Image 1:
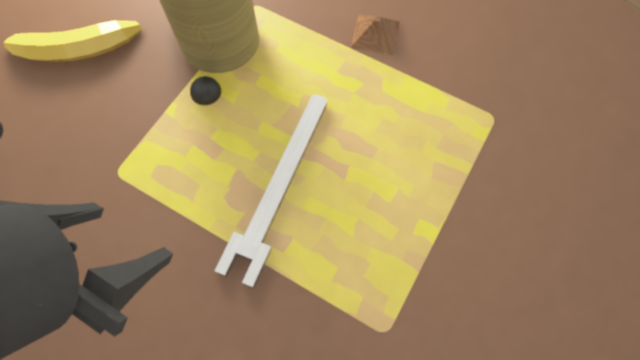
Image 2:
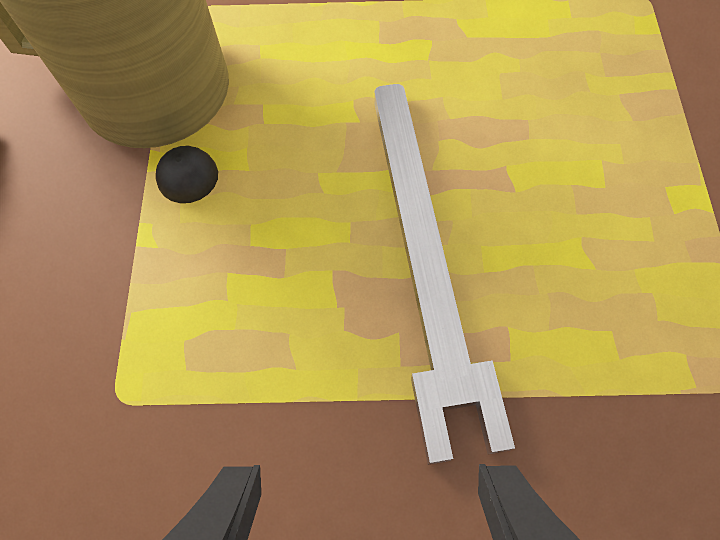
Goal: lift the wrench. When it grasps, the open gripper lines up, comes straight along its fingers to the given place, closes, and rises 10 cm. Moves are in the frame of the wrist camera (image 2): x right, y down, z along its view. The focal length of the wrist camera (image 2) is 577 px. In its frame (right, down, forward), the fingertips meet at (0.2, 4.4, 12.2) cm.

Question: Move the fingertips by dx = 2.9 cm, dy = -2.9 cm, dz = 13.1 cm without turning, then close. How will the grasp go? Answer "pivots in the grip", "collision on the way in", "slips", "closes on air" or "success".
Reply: success

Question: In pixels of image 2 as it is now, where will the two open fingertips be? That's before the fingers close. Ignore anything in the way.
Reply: (377, 305) and (481, 304)

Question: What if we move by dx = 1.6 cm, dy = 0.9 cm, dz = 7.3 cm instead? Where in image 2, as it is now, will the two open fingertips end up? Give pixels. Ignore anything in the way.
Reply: (344, 427) and (481, 427)
